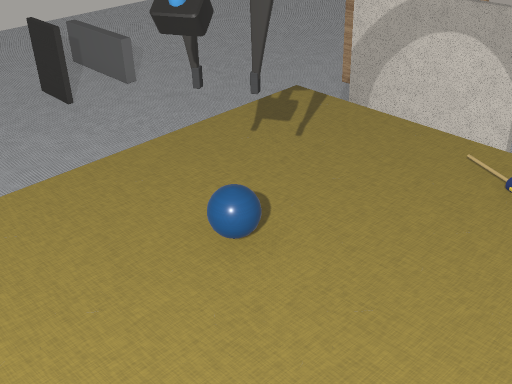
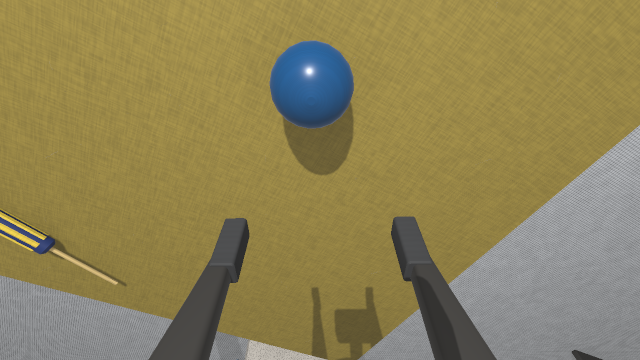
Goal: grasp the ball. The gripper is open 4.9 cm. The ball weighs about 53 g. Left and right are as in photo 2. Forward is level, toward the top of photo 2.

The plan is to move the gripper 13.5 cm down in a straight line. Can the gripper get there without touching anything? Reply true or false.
false
